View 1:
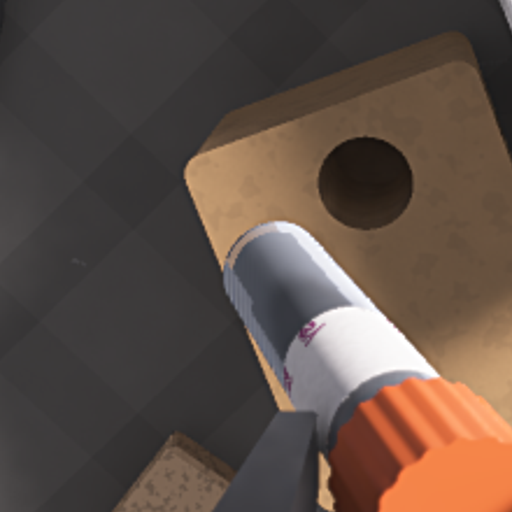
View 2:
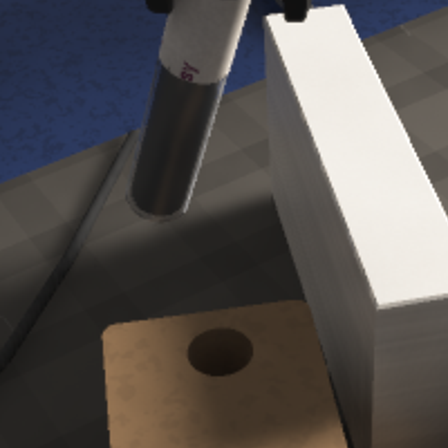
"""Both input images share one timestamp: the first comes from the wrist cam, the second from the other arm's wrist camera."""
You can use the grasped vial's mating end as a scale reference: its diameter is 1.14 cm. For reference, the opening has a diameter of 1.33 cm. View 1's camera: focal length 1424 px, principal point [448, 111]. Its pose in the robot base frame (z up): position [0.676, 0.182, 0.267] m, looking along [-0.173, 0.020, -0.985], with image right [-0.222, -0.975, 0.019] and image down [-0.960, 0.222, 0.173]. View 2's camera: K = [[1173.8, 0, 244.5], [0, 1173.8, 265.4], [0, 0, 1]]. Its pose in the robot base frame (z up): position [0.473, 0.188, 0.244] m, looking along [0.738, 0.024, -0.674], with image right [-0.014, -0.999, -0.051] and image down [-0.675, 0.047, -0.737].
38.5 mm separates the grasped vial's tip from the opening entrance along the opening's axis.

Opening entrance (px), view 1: [365, 183]
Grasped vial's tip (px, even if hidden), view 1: [272, 269]
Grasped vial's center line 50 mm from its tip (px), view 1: [402, 445]
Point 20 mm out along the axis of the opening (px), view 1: [359, 219]
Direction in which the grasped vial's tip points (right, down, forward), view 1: [-0.32, -0.18, 0.93]
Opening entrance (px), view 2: [220, 351]
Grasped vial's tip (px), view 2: [155, 201]
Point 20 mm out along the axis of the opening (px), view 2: [213, 278]
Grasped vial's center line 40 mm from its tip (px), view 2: [205, 20]
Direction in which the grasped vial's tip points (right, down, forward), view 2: [-0.25, 0.66, 0.71]
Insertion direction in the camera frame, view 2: [0.05, 0.74, 0.67]
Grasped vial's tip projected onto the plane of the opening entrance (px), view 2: [175, 349]
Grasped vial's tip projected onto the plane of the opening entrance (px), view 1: [300, 190]
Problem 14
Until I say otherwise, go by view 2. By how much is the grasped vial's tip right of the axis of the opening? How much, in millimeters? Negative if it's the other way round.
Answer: -9
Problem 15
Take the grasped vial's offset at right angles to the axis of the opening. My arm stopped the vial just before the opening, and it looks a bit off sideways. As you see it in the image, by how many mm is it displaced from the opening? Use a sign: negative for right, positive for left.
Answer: +9 mm
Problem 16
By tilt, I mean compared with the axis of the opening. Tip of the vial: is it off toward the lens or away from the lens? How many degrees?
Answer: Away from the lens, 7°
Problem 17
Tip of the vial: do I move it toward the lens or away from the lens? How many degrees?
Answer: Toward the lens, 7°
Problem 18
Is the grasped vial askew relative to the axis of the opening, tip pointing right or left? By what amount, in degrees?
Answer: Left, 17°
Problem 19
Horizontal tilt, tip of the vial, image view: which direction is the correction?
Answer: Right
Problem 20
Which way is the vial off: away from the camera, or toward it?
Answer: away
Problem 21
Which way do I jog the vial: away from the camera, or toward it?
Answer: toward
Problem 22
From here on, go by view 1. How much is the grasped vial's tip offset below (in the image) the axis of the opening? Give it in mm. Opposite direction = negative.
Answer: 1
